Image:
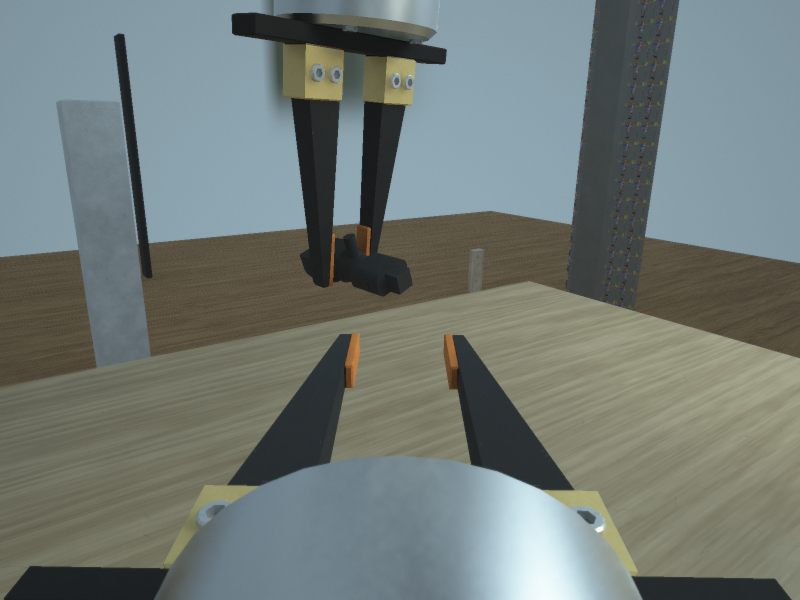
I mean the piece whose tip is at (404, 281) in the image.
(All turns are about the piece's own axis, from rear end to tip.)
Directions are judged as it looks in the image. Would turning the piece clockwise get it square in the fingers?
Yes
